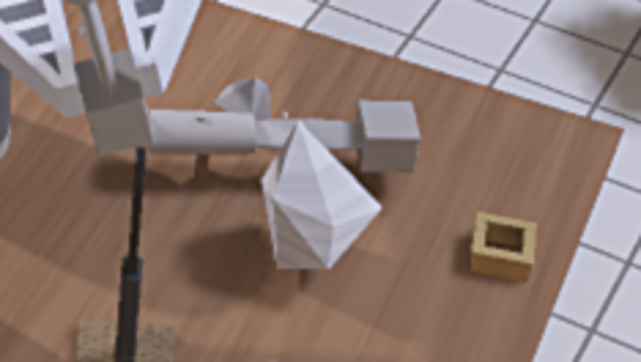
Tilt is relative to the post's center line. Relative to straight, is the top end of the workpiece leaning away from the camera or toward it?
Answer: It leans 8 degrees toward the camera.
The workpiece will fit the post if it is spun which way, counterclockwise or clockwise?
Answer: clockwise
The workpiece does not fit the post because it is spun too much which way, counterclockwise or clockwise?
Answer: counterclockwise
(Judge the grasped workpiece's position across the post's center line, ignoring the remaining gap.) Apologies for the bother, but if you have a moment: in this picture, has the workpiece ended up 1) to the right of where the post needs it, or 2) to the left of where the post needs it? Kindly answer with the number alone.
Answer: 2
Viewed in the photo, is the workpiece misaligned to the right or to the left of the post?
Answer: Left
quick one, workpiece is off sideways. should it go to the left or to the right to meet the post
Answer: to the right
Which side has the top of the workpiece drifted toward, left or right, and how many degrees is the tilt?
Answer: Left, 13°
